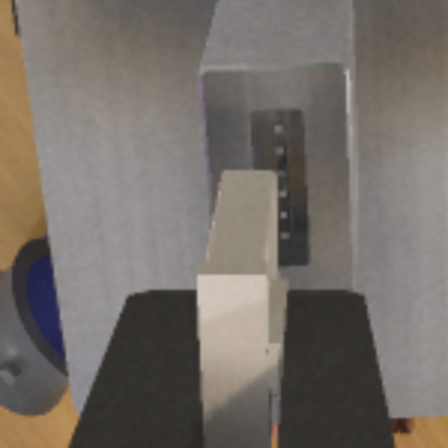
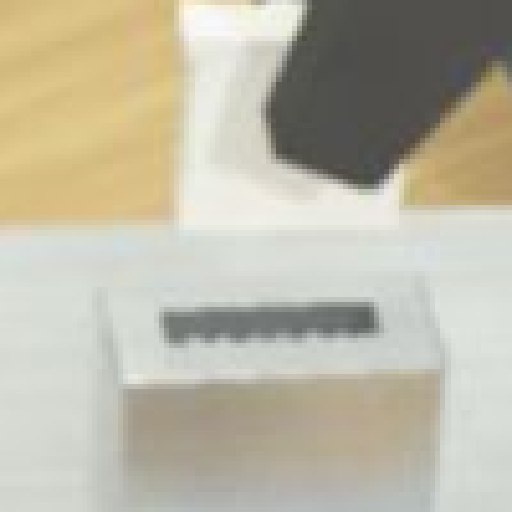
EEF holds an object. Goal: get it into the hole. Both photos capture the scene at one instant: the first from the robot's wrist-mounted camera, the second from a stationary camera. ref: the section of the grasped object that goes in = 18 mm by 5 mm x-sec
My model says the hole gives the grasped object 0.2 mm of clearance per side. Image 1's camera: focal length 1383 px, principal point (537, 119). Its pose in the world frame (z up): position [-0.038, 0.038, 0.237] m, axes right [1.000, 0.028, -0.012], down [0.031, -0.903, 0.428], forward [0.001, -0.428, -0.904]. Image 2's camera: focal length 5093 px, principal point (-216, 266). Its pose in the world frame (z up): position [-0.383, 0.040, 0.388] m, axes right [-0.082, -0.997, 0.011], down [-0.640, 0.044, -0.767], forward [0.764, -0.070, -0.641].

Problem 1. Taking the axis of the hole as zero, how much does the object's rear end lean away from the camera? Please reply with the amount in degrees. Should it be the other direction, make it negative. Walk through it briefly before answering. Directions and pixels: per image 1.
Leading end at (251, 251)
10 mm back along its center line: (243, 312)
If it were straight, that would be at (243, 309)
The difference has a component of 3.5 px further from the camera
At about 9.54 px/mm, that's 3.5 / 9.54 = 0.4 mm
Its rear end leans asin(0.4 / 10) = 2° that way, so its leading end points nearer to the camera
Final answer: 2
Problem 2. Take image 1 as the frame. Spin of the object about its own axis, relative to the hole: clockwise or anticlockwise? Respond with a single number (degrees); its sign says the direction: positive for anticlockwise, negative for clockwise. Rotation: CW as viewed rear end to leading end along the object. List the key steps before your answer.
Across its leading end, its midline runs from (224, 251) to (278, 251)
Matched to the hole, that would run from (224, 252) to (278, 250)
So it's rolled about 2° clockwise
Final answer: -2
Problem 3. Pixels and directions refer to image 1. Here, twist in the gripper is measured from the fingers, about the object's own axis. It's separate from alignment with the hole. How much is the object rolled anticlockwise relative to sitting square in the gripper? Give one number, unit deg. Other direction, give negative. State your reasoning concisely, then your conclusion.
Across its leading end, its midline runs from (224, 251) to (278, 251)
Square in the fingers, that would run from (224, 251) to (278, 251)
So it's rolled about 0°
Final answer: 0
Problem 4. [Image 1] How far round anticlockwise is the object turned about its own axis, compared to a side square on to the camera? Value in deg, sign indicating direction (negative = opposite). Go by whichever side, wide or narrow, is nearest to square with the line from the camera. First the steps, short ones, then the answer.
Across its leading end, its midline runs from (224, 251) to (278, 251)
Square to the camera, that would run from (225, 248) to (278, 254)
So it's rolled about 8° anticlockwise
Final answer: 8
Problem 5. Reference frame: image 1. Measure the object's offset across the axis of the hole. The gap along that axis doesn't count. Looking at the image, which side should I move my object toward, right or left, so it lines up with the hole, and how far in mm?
Right, 2.1 mm
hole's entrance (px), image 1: (280, 190)
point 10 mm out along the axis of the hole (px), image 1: (275, 239)
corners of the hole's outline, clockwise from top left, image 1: (249, 110), (303, 108), (310, 265), (259, 267)
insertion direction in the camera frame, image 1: [-0.11, -0.43, 0.90]
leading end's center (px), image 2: (284, 217)
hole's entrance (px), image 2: (270, 322)
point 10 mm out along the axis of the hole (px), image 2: (276, 221)
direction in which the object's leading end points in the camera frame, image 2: [-0.04, 0.84, 0.54]
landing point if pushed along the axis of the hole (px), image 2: (276, 336)
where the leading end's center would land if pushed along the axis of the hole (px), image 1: (260, 192)
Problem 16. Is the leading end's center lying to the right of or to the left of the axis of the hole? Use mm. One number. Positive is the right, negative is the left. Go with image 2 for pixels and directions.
0.6
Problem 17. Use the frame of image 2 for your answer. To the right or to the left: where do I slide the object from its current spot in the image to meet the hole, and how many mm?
To the left, 0.6 mm
